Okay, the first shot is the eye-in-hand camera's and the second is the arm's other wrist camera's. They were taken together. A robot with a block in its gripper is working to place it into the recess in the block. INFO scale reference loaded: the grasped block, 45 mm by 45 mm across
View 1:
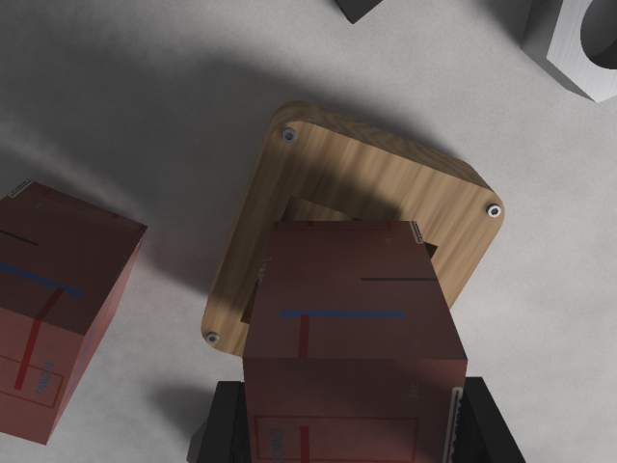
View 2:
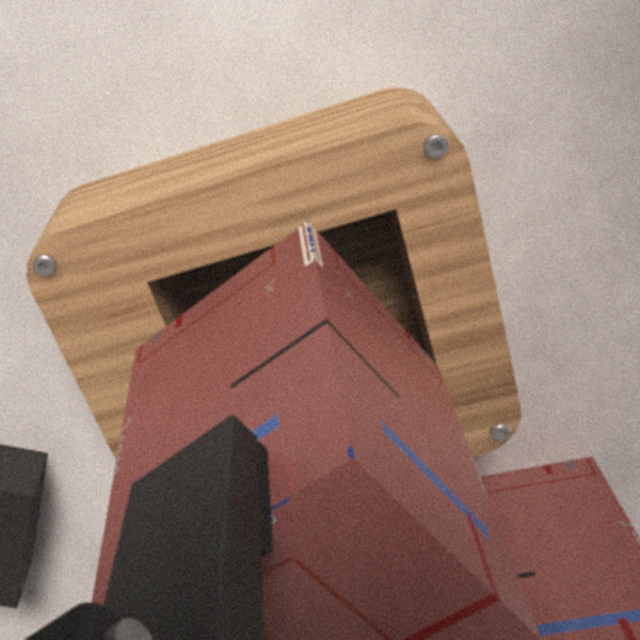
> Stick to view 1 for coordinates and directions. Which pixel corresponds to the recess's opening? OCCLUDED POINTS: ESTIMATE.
(335, 285)
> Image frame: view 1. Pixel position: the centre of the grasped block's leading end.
(342, 282)
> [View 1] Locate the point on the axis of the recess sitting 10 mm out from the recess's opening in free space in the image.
(337, 302)
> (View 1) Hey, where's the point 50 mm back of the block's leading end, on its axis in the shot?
(348, 389)
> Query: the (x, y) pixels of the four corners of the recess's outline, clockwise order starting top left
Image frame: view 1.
(290, 195), (438, 246), (373, 361), (240, 321)
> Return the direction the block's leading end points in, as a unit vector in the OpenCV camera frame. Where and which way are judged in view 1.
[0.04, -0.44, 0.90]
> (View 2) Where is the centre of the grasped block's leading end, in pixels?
(288, 358)
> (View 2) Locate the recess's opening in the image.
(304, 352)
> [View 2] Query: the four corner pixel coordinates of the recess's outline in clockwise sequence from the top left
(146, 282), (396, 208), (450, 416), (228, 472)
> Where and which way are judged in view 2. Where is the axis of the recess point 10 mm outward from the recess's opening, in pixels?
(307, 378)
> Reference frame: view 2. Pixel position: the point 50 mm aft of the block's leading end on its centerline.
(308, 544)
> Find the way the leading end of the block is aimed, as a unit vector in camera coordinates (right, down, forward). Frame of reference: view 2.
[-0.01, -0.51, 0.86]
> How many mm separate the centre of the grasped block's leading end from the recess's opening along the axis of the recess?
2 mm
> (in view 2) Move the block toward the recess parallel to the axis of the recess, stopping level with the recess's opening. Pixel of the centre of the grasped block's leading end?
(288, 352)
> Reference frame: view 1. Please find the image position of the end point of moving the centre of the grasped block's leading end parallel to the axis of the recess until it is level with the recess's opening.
(341, 278)
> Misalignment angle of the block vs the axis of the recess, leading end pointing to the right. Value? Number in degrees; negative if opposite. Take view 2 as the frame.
-0.9
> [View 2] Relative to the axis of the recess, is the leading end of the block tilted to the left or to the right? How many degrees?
left, 0.9°
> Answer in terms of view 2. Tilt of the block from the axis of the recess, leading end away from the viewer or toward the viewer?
toward
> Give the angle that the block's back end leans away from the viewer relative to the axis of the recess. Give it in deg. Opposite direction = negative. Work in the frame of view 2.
2.8
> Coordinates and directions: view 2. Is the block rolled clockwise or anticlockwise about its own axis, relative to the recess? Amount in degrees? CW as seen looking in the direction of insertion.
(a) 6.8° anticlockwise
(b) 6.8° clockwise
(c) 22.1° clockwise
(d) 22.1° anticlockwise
d
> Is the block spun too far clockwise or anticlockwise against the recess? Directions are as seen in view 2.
anticlockwise
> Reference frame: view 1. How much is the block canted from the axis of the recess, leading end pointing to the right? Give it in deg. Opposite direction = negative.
2.7
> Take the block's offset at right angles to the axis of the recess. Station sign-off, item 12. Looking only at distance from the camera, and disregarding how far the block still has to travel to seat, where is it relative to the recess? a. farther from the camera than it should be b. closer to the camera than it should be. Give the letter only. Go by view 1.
b
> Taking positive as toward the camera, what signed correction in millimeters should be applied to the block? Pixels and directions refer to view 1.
-2 mm
